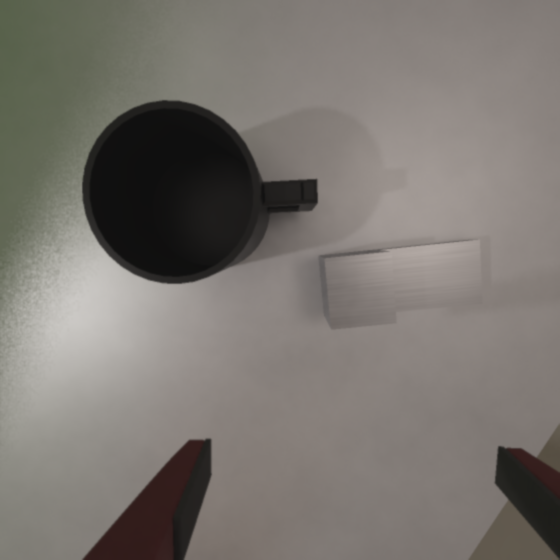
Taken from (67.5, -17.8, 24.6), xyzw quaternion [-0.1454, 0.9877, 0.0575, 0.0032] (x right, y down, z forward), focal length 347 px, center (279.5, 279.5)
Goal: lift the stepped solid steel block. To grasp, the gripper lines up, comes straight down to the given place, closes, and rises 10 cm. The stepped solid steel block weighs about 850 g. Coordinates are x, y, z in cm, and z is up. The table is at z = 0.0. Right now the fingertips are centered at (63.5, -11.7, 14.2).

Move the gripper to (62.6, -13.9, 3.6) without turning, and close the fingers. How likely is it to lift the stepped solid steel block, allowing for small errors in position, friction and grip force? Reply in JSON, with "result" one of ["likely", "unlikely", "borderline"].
{"result": "borderline"}
